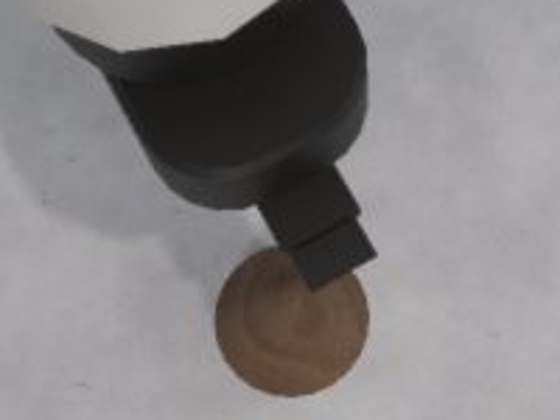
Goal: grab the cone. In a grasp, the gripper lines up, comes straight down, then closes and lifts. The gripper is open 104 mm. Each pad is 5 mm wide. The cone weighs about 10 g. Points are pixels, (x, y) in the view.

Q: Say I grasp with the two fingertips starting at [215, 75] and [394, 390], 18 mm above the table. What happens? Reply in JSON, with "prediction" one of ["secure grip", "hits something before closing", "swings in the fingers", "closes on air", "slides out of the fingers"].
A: {"prediction": "closes on air"}
